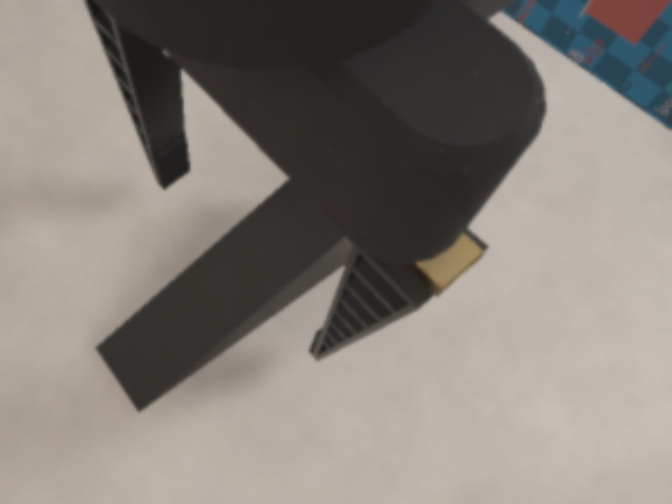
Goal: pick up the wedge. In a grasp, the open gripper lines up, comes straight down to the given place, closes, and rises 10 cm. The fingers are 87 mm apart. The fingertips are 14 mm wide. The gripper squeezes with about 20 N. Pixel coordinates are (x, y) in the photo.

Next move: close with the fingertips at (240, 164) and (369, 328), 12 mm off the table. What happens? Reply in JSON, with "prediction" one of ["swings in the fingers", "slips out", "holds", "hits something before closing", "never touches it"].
{"prediction": "holds"}
